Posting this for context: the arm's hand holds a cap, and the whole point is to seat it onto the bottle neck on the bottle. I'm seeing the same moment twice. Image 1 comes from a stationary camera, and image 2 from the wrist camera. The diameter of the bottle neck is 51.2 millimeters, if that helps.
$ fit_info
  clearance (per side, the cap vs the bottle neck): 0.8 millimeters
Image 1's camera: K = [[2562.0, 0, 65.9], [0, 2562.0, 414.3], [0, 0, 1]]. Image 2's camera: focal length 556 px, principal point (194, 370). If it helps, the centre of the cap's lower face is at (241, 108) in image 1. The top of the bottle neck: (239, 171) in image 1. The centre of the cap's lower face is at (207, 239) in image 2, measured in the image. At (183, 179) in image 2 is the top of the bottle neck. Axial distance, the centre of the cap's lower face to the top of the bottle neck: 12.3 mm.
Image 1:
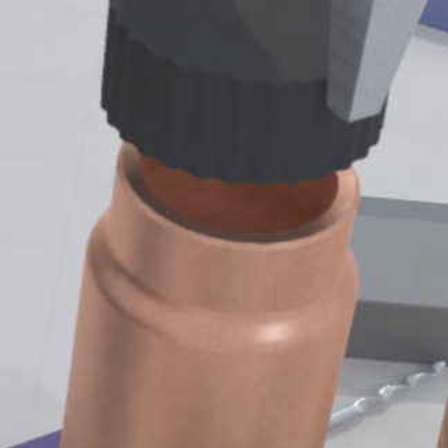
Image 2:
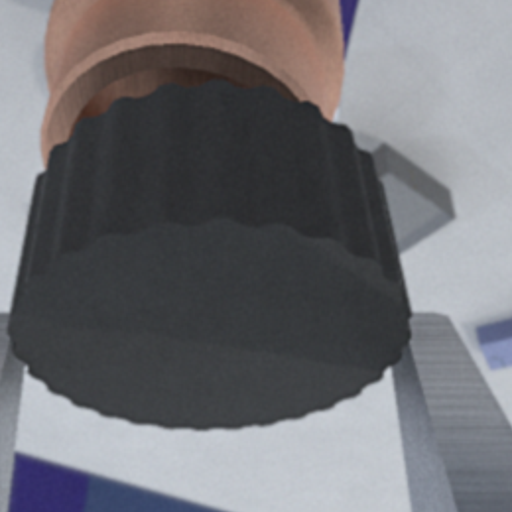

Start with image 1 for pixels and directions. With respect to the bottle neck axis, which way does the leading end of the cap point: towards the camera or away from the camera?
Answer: towards

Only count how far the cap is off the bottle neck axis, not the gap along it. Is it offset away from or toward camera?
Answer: Away

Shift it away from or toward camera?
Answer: Toward

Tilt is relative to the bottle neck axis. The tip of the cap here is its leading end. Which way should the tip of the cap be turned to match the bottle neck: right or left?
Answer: Left

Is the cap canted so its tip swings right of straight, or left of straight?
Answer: Right
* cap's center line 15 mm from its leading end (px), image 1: (249, 44)
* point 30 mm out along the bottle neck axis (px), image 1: (260, 50)
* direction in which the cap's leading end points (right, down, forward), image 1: [-0.07, 0.79, 0.61]
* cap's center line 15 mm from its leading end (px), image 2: (208, 311)
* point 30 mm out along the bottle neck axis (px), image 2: (169, 317)
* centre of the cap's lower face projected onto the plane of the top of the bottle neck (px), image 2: (210, 188)
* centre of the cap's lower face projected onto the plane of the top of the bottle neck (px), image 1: (233, 156)

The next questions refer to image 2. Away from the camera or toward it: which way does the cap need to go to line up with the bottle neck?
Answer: toward
